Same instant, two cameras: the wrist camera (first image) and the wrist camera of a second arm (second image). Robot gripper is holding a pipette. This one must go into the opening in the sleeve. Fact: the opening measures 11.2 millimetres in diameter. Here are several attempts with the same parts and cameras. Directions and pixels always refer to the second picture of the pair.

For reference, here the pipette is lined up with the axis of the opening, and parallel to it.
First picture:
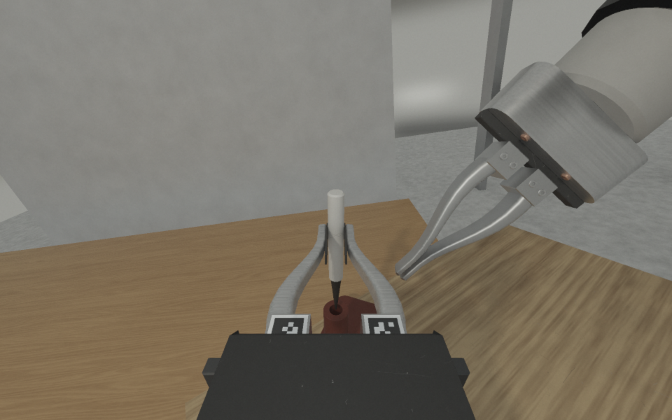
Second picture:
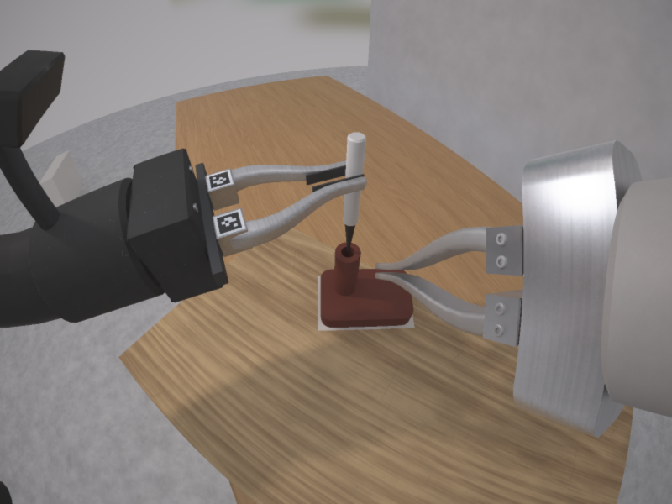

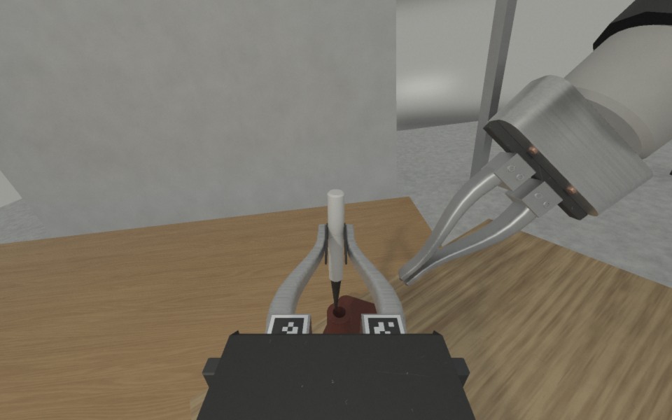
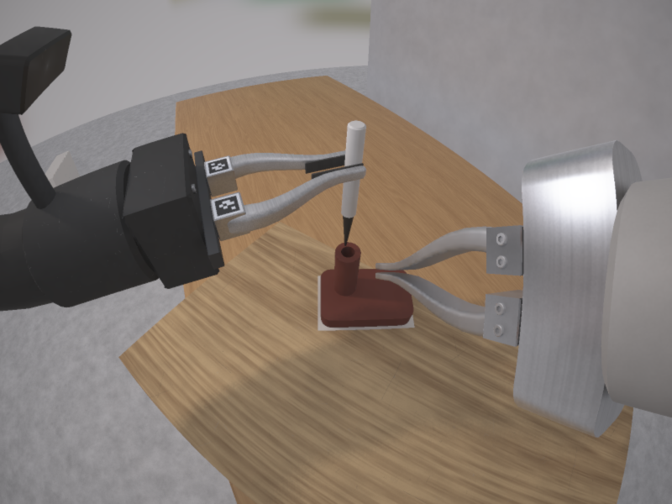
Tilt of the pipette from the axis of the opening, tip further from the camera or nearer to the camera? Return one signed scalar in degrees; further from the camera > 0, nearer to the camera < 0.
-1.8

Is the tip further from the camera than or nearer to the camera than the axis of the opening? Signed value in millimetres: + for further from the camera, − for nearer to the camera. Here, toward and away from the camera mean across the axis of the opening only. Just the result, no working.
2

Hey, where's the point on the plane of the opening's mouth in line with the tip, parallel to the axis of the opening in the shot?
(345, 249)

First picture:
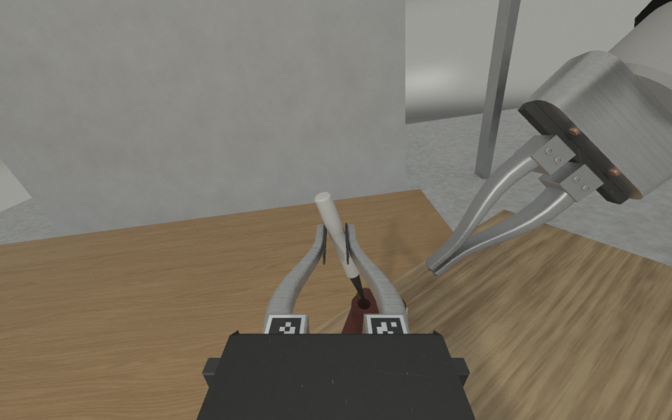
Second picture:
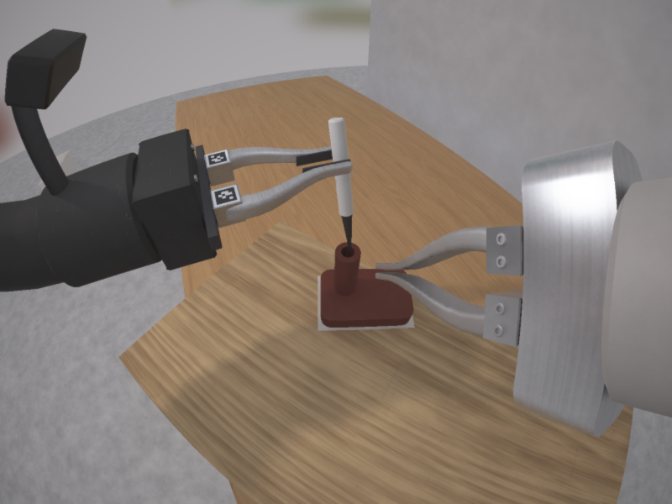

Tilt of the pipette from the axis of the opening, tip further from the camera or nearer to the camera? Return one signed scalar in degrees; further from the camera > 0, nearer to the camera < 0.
-15.5

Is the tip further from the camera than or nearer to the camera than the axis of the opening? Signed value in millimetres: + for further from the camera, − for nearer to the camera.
0

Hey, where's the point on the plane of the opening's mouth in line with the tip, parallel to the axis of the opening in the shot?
(350, 251)

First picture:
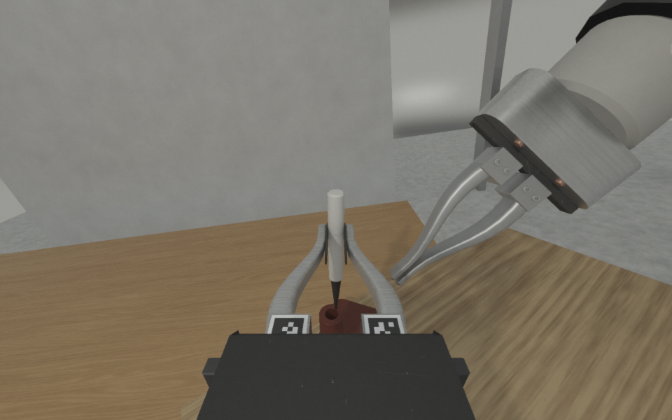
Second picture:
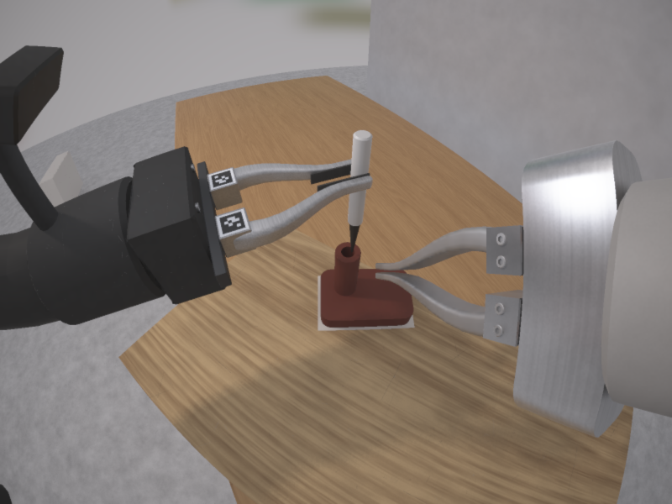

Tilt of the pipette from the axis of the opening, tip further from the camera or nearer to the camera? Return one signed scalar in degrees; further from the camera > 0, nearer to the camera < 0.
0.0

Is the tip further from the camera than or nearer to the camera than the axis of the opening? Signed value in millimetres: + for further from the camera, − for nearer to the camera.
-2

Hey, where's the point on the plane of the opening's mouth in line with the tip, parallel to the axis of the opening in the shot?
(351, 254)

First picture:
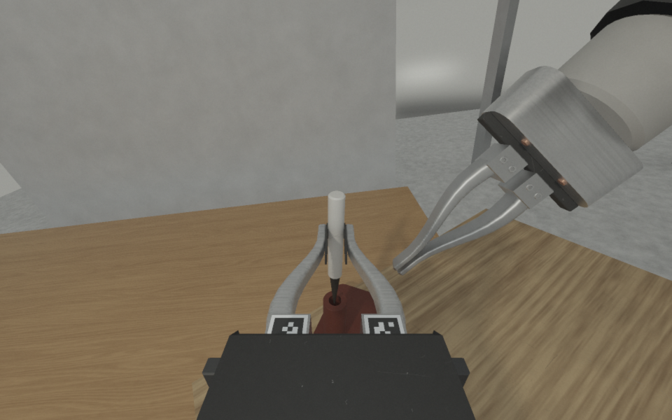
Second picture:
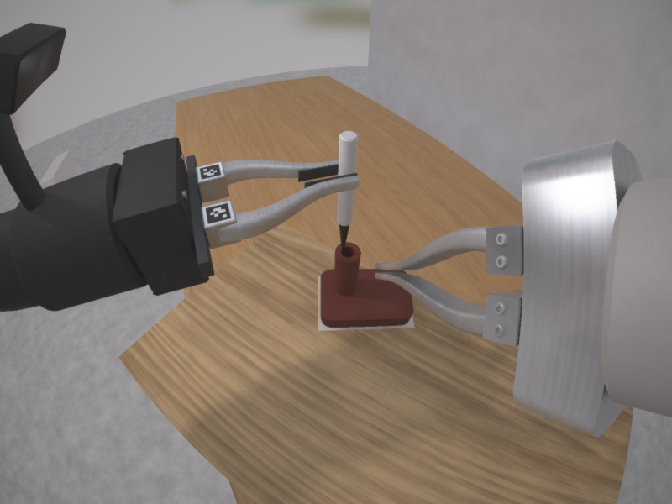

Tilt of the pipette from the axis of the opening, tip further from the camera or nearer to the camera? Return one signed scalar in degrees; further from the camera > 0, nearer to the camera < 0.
0.1

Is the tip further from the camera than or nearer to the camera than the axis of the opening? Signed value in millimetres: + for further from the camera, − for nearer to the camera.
-1

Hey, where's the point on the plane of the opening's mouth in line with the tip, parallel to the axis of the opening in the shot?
(342, 252)
